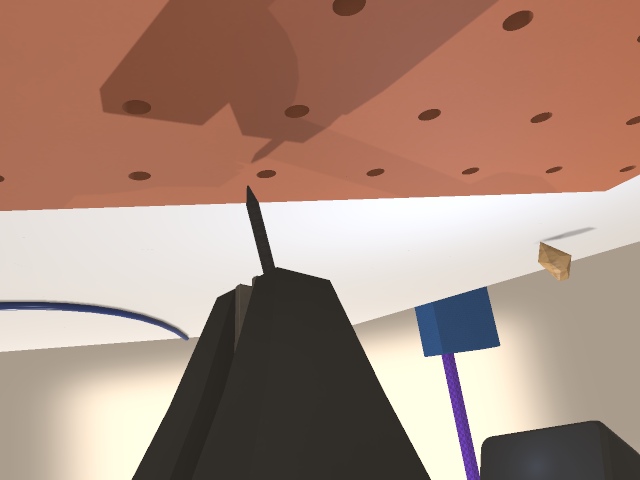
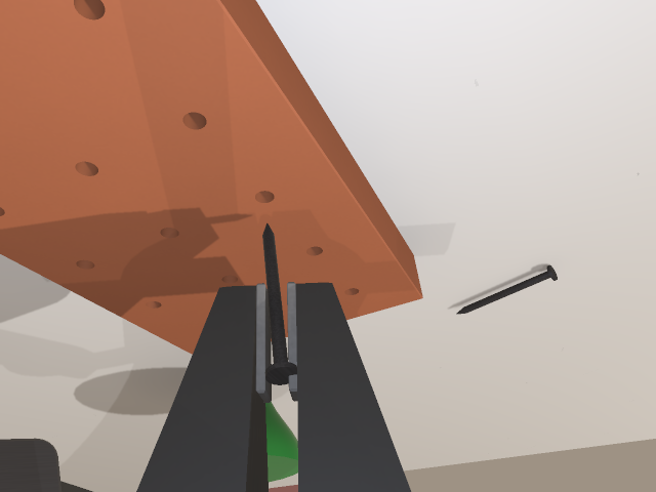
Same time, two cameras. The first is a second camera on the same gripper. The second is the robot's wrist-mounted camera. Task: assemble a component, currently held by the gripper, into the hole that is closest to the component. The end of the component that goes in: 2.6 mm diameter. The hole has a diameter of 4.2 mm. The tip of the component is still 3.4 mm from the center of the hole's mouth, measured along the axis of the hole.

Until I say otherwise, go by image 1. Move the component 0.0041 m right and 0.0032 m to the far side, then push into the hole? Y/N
No. Tilt the component's tail end 7.1° left and 9.4° to the near side, pivoting on its tip. Then make that move, and slide it straight in.
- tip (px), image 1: (247, 185)
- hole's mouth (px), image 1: (266, 174)
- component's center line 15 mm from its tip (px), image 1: (265, 256)
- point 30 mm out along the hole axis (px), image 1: (284, 314)
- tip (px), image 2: (267, 223)
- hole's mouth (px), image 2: (264, 197)
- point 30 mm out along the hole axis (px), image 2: (269, 320)
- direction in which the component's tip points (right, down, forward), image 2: [-0.14, -0.70, 0.70]
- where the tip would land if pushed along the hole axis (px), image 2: (266, 211)
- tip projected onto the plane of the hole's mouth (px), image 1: (245, 170)
